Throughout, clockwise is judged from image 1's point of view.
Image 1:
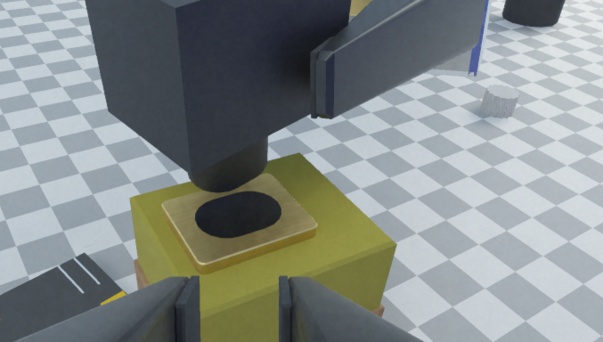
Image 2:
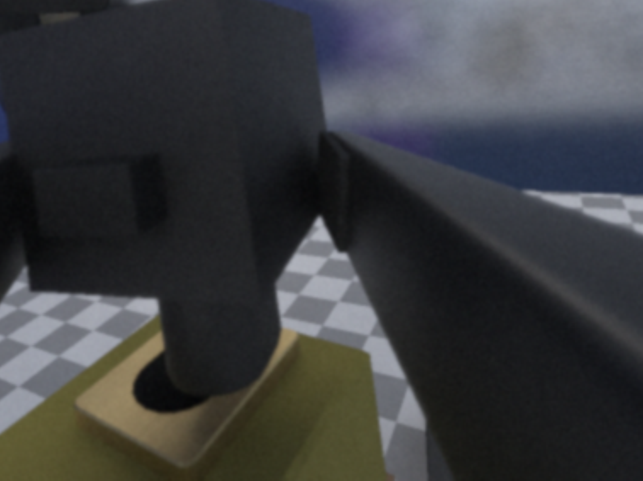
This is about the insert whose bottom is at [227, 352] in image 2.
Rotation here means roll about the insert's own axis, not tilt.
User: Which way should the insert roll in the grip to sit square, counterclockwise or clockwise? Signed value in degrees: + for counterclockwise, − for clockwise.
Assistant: +23.5
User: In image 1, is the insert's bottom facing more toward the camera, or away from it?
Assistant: Away
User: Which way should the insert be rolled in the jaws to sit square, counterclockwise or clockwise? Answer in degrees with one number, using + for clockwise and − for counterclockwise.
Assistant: -23.5
